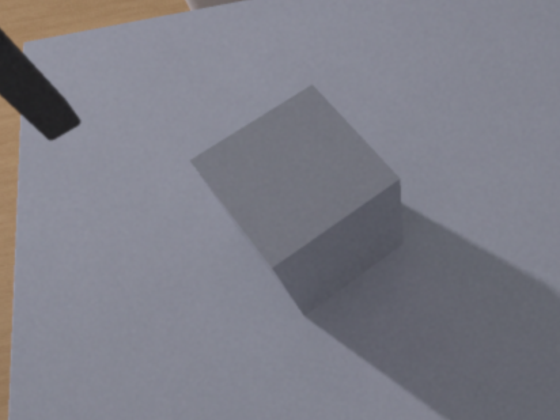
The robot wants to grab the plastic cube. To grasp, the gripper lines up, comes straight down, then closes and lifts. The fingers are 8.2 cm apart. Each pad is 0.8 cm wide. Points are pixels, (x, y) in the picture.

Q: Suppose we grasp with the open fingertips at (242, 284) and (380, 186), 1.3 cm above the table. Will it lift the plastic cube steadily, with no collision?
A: Yes
